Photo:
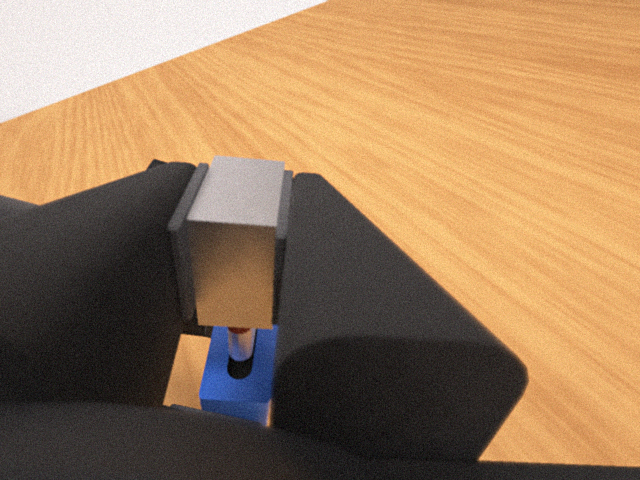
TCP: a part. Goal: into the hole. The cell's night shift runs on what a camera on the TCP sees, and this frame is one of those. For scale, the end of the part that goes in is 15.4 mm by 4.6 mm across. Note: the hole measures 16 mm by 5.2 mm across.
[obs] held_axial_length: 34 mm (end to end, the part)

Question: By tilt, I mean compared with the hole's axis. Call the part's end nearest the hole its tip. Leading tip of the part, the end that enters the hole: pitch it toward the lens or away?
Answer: Away
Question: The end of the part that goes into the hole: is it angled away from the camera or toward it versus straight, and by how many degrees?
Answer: Toward the camera, 9.4°
